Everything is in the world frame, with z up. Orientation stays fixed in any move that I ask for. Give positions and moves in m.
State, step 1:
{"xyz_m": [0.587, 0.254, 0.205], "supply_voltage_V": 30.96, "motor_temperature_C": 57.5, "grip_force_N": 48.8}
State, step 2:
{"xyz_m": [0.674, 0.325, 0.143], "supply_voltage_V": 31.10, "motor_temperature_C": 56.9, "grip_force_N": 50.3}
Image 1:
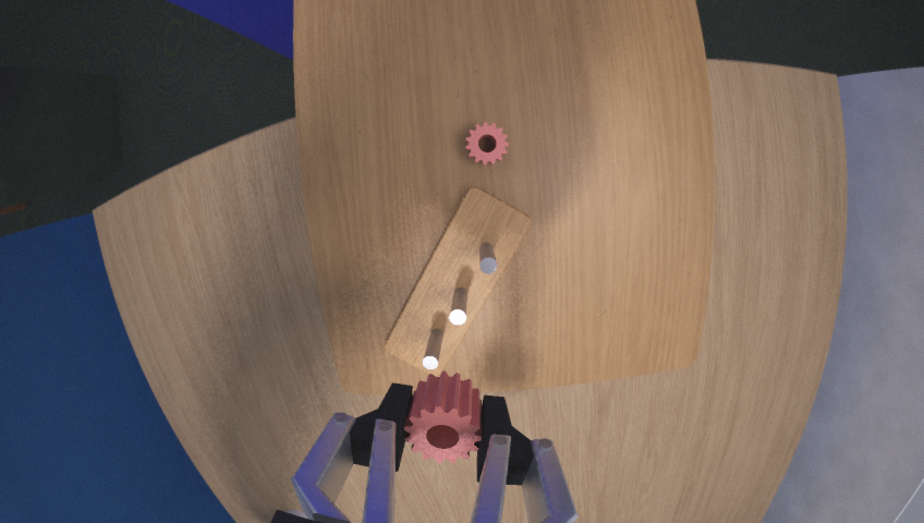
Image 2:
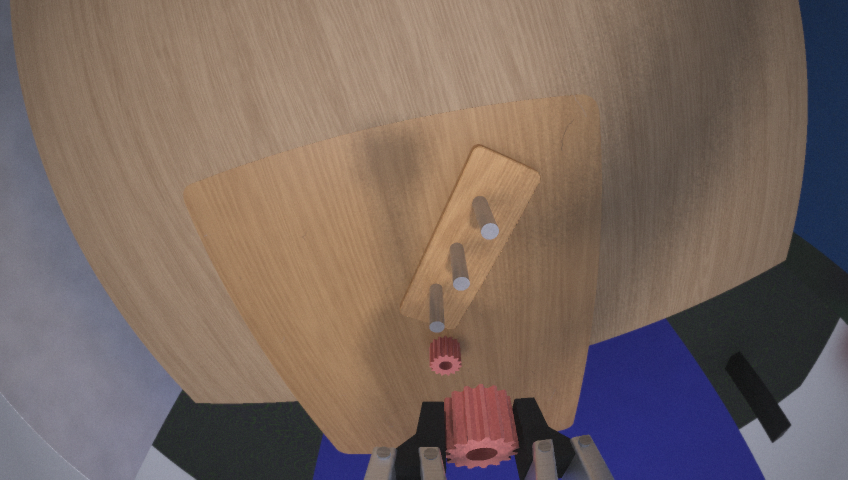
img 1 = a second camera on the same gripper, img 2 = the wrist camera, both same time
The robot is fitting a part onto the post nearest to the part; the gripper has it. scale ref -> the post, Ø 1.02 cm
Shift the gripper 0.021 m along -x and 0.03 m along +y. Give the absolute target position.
[0.653, 0.355, 0.143]

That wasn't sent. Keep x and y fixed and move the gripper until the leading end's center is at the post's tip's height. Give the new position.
[0.674, 0.325, 0.057]
